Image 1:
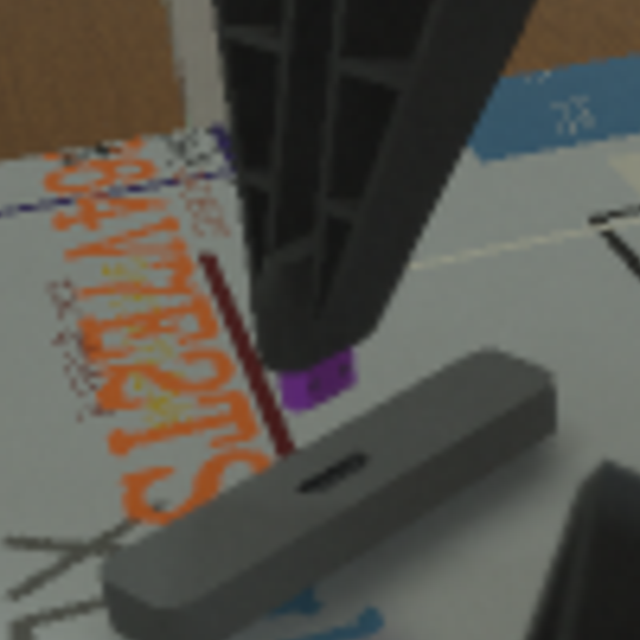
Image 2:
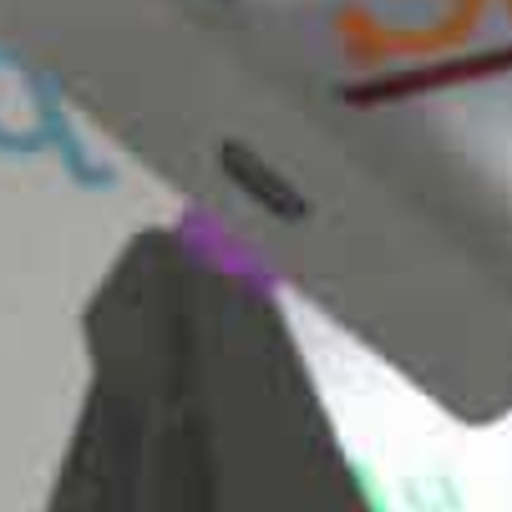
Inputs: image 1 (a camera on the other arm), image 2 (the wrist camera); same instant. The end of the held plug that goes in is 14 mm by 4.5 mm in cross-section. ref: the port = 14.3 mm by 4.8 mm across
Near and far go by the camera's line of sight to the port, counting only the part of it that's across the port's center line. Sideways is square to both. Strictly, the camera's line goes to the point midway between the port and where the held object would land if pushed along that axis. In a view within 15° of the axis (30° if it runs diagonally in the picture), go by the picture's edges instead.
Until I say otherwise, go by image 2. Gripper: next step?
It's lined up and straight, so guide it straight in.
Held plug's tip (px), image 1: (324, 394)
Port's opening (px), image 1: (335, 473)
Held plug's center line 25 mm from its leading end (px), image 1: (305, 262)
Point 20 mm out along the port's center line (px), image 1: (321, 372)
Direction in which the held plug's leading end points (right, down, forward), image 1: [0.02, 0.90, 0.45]
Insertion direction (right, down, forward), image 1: [0.02, 0.90, 0.44]
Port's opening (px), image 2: (261, 183)
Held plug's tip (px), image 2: (226, 249)
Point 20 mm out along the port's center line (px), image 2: (215, 270)
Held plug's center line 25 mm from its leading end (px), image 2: (155, 382)
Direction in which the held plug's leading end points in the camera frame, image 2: [0.29, -0.50, 0.82]
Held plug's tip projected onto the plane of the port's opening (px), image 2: (261, 183)
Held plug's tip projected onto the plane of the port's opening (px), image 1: (335, 473)
